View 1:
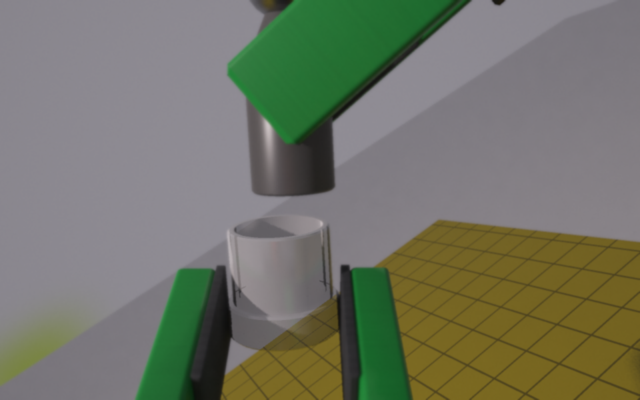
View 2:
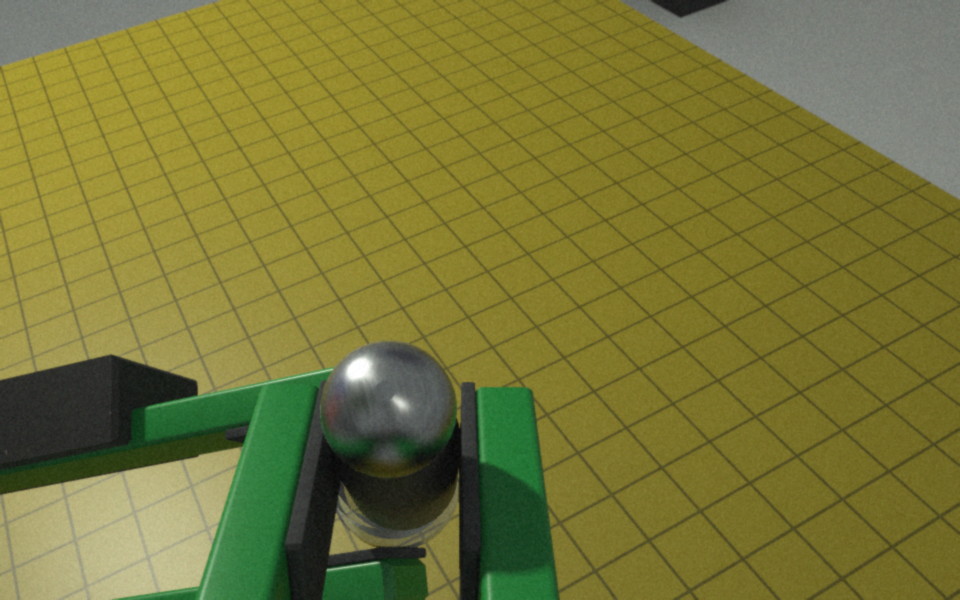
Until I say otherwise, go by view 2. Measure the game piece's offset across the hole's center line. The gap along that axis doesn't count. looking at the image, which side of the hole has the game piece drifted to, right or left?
right
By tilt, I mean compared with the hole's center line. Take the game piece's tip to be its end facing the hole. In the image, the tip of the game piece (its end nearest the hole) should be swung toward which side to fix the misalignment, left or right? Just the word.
right
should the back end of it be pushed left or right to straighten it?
left
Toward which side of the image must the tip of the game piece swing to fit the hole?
Right
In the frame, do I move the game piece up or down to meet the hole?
up
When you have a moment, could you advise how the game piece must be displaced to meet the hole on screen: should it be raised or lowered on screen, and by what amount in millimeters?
Raised, 3 mm
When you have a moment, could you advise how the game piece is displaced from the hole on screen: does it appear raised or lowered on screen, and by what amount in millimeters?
Lowered, 3 mm
